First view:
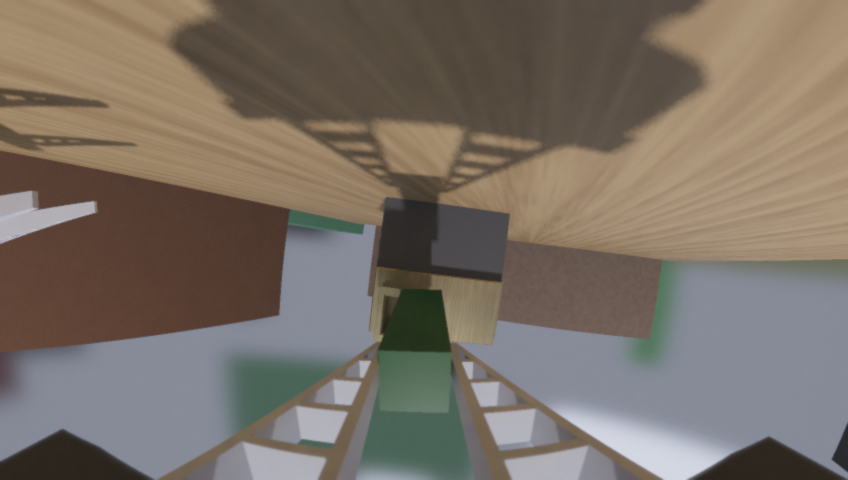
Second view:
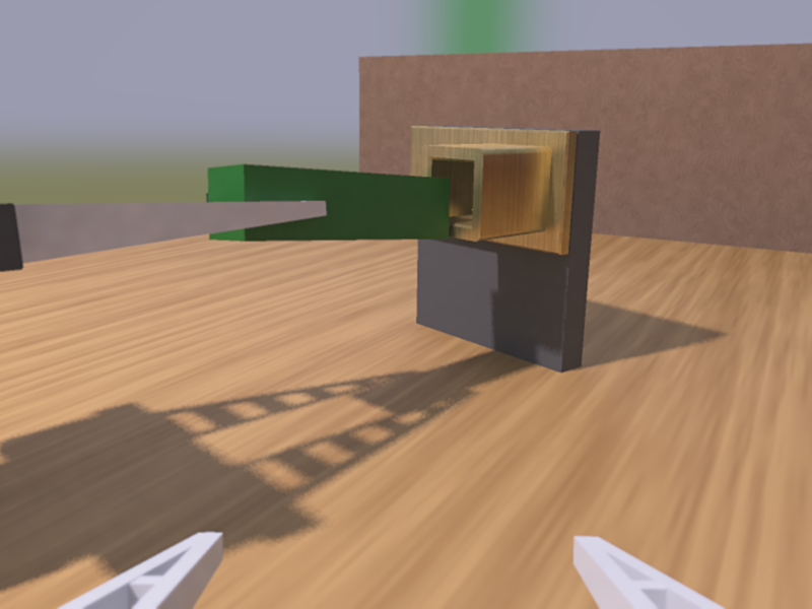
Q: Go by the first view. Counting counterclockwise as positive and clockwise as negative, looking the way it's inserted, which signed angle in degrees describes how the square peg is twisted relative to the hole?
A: 7°

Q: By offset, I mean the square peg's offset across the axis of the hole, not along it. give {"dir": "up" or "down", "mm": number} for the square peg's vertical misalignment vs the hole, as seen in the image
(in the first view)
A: {"dir": "up", "mm": 6.1}

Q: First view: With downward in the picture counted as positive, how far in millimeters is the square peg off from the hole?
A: -6.1 mm

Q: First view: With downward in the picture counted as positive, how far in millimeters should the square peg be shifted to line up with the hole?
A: +6.1 mm

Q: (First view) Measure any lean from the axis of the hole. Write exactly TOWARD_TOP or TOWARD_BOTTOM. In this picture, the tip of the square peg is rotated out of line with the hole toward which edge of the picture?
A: TOWARD_TOP

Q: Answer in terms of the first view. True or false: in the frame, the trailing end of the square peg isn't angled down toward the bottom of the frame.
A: False

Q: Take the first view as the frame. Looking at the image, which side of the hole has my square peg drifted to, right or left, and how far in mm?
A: Right, 11.1 mm

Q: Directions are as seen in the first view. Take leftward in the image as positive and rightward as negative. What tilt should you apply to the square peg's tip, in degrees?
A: 2°

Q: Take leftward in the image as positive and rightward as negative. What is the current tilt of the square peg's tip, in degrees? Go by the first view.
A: -2°
